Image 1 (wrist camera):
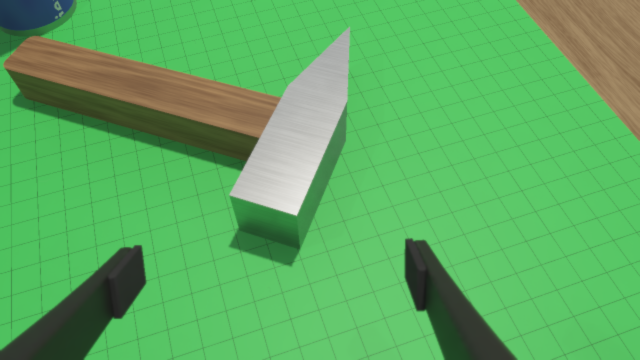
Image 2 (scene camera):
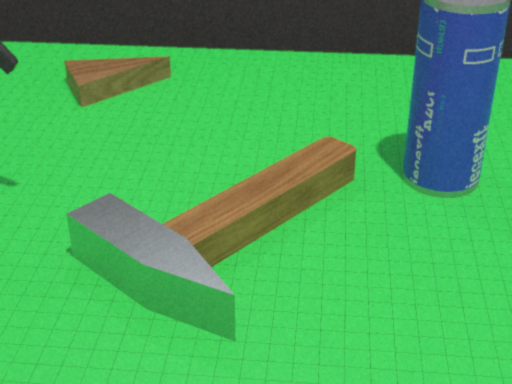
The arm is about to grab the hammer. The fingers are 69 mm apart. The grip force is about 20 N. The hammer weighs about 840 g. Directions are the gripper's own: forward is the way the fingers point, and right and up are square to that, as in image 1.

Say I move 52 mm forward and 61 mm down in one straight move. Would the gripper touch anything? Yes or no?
No
